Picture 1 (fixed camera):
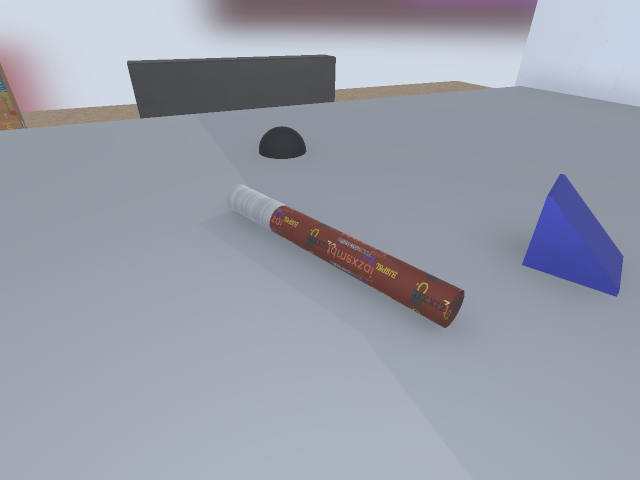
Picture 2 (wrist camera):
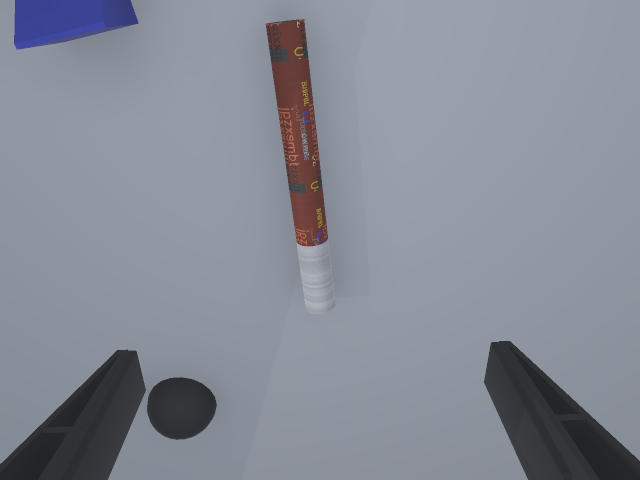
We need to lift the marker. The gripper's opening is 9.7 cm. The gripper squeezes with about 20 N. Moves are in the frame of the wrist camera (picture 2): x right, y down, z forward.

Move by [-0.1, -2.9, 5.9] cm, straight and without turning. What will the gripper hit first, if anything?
Nothing

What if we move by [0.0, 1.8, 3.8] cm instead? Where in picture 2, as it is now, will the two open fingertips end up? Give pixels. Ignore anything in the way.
[181, 390] and [449, 384]
